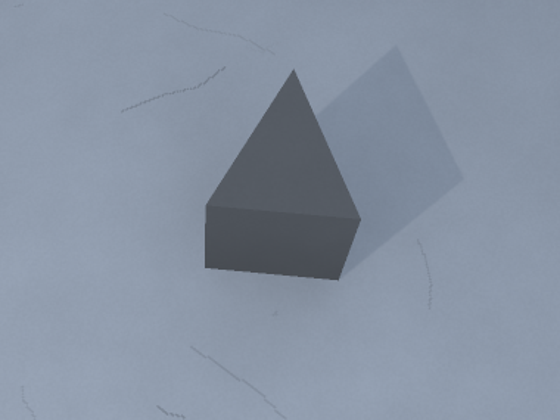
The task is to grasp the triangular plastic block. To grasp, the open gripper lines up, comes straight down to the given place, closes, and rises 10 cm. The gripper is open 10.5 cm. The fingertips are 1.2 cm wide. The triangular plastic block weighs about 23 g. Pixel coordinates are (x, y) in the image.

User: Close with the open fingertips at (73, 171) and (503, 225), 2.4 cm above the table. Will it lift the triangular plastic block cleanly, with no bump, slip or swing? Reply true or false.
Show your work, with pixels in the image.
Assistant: Way in: clear.
The fingers overlap it by 1.3 cm from their tips.
Width at the pads: 3.1 cm
Once gripped, the pads press on it about 25° from head-on.
Weight: about 23 g
Center of mass: (280, 198), 0.3 cm horizontally from the middle of where it's gripped
The pads can hold that.
Answer: true
